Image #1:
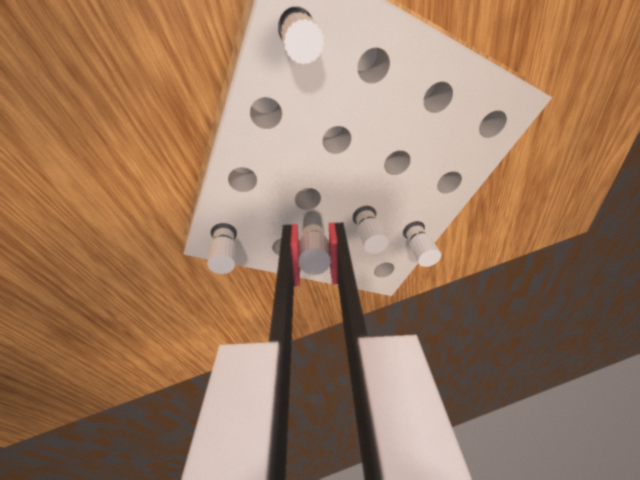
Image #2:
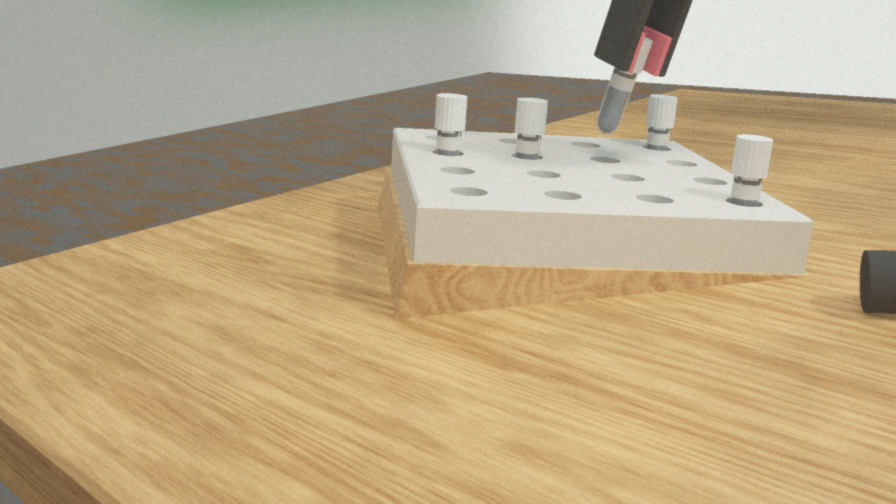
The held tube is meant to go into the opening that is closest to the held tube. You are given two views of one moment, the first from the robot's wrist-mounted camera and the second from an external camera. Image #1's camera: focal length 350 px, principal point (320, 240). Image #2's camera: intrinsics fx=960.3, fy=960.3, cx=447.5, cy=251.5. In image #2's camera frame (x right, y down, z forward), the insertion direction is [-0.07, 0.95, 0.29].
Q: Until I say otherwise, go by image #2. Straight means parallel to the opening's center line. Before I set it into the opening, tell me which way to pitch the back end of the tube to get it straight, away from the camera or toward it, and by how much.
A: Away from the camera by 4°
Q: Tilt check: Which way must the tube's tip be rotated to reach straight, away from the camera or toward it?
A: The tip must be rotated 4° toward the camera.
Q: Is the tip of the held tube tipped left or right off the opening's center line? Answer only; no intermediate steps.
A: Left
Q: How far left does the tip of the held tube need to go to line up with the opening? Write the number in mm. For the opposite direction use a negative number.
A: -2
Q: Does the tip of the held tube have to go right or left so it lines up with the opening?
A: Right
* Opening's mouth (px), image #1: (307, 199)
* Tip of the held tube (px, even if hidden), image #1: (312, 214)
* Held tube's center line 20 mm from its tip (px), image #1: (313, 234)
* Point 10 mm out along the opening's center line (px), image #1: (310, 210)
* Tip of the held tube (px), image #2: (604, 133)
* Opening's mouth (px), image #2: (605, 159)
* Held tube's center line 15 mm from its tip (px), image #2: (615, 100)
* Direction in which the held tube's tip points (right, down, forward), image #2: [-0.26, 0.88, 0.38]
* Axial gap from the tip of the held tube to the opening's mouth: 11 mm
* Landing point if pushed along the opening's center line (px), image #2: (601, 159)
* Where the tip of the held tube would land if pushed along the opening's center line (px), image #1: (309, 202)
